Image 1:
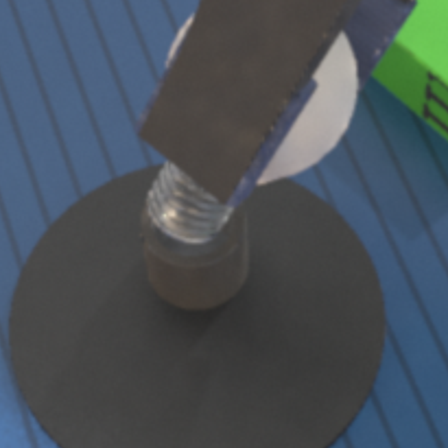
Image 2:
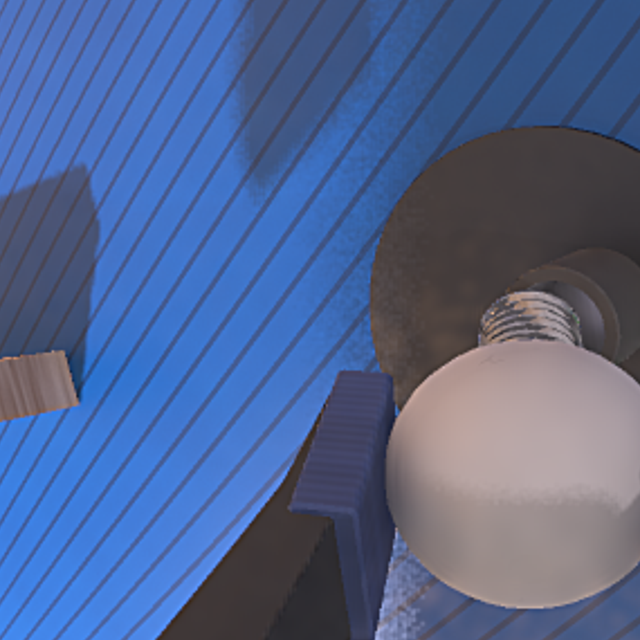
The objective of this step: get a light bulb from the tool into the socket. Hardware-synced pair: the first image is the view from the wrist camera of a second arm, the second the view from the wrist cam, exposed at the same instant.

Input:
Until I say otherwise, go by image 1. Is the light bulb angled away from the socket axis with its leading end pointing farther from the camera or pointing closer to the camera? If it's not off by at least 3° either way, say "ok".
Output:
closer
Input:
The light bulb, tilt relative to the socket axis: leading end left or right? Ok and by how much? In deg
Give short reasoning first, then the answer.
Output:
Leading end at (182,215)
10 mm back along its center line: (201,183)
If it were straight, that would be at (179,189)
The difference has a component of 22.6 px right
At about 4.9 px/mm, that's 22.6 / 4.9 = 4.6 mm
Its rear end leans asin(4.6 / 10) = 27° that way, so its leading end points left
Answer: left, 27°
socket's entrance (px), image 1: (193,220)
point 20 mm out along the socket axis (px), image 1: (187,168)
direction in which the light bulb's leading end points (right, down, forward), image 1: [-0.40, 0.62, 0.68]
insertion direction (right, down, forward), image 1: [0.05, 0.48, 0.88]
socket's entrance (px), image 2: (556,329)
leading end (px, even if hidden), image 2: (529,330)
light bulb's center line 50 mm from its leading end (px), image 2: (529,530)
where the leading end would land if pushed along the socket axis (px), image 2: (542,324)
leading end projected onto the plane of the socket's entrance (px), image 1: (183,227)
